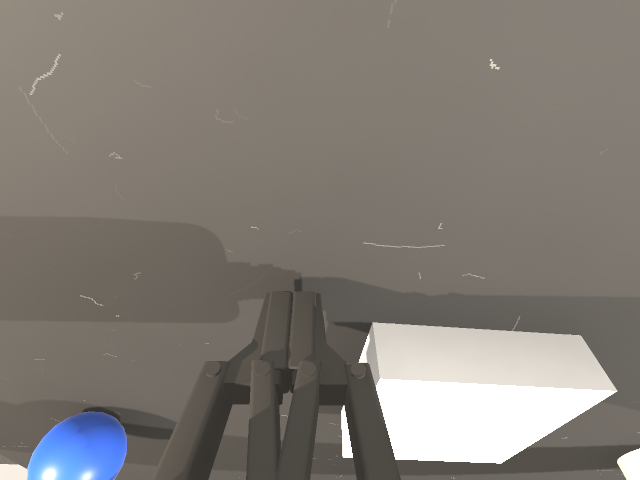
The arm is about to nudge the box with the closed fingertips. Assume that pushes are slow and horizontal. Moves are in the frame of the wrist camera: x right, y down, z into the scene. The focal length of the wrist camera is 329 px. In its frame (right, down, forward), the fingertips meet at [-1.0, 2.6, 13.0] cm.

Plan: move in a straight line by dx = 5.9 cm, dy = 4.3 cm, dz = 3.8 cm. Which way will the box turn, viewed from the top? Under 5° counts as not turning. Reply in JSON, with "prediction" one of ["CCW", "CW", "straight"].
{"prediction": "CW"}
